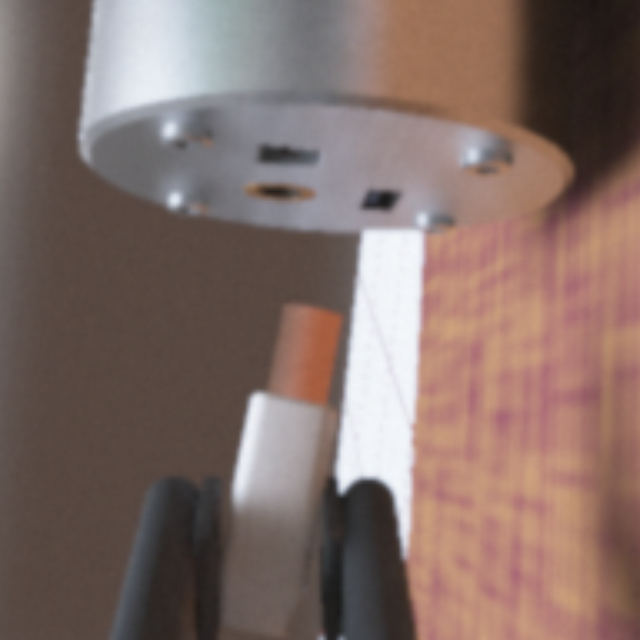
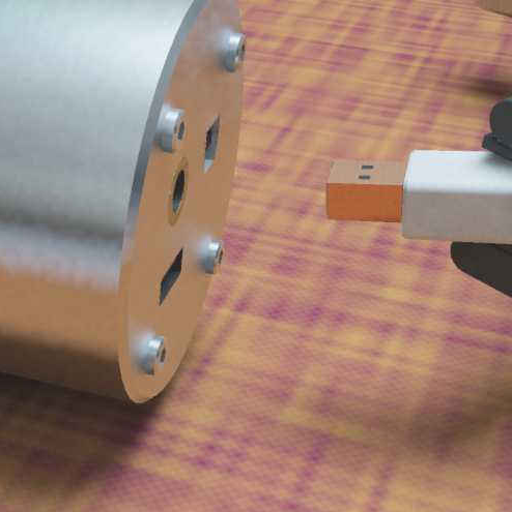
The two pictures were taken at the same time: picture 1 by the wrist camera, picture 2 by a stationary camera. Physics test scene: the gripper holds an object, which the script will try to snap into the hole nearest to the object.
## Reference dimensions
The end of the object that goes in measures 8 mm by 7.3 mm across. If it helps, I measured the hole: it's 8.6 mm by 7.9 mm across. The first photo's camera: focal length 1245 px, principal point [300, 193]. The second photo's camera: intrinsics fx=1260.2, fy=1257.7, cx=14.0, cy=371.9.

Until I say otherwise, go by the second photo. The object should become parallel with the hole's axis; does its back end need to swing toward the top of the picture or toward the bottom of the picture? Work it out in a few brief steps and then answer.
Tip at [329, 191]
20 mm back along its center line: [459, 196]
If it were straight, that would be at [457, 212]
The difference has a component of 16.8 px toward the top of the picture
At about 6.48 px/mm, that's 16.8 / 6.48 = 2.6 mm
Its back end leans asin(2.6 / 20) = 7° that way, so its tip points toward the bottom of the picture
Answer: down
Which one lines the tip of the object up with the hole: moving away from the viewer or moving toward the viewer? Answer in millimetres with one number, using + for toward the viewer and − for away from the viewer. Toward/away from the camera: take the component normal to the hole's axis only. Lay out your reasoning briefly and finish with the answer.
The second photo: tip at [329, 191], hole at [211, 145]
The first photo: tip at [313, 312], hole at [289, 156]
Let g be the gap along the axis, d the offset away from the second photo's camera, and s the offset downward in the second photo
s ≈ 4.3 mm
In the second photo it looks 20.1 mm out along the axis: 0.98 g + 0.2 d = 20.1
In the first photo it looks 4.4 mm across the axis (right is positive): 0.45 d + 0.89 s = 4.4
Solving: g = 20.3 mm, d = 1.3 mm
Answer: 1.3
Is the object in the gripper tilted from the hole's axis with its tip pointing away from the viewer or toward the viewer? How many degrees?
away, 1°
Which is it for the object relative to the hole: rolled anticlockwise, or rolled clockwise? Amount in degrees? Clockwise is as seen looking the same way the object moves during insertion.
anticlockwise, 5°
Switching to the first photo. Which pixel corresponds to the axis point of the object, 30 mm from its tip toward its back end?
[267, 552]
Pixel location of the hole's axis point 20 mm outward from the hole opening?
[279, 307]
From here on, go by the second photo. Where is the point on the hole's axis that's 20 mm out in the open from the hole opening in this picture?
[332, 164]
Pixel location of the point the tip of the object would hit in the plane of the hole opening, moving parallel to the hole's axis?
[207, 171]
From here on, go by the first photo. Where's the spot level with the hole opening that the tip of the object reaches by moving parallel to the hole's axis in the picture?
[323, 160]
